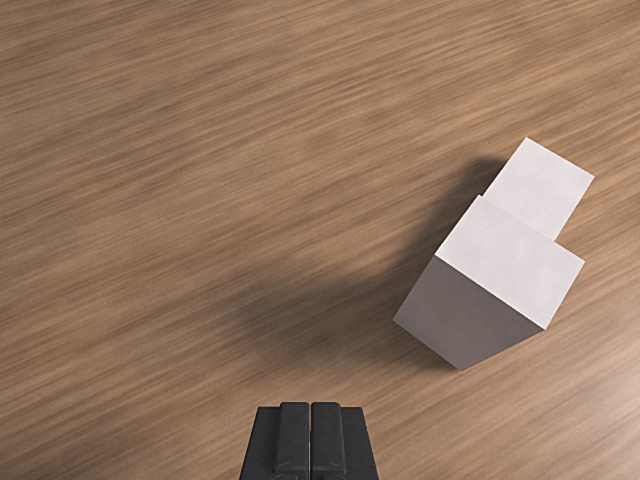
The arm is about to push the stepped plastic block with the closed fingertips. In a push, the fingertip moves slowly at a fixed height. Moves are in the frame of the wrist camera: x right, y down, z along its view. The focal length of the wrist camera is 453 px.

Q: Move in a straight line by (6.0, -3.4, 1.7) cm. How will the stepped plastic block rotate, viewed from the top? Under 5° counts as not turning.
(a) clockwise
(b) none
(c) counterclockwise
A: c
